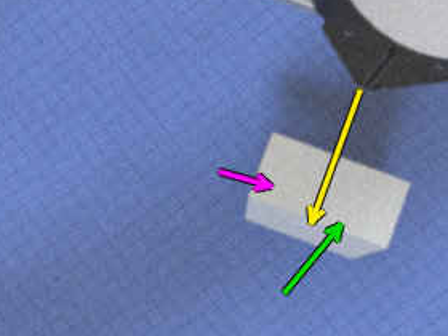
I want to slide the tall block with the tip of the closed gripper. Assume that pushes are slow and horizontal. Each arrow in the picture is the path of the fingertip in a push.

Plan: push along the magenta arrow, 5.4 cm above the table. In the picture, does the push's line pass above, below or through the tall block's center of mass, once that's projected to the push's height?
Through it

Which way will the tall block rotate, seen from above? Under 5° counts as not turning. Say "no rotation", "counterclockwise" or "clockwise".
no rotation
